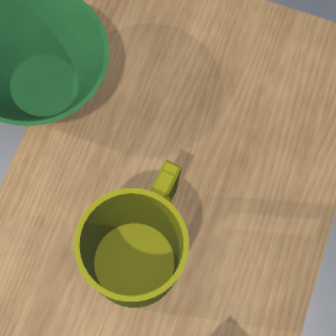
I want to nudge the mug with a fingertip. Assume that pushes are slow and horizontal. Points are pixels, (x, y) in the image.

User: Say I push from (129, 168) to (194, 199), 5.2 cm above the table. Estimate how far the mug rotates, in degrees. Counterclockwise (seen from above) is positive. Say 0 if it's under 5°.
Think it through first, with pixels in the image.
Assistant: In the image, it goes mostly right.
The center of mass is at (137, 247).
The push's line passes above the center of mass.
Pushing right, above the center of mass, turns it clockwise.
Answer: -20
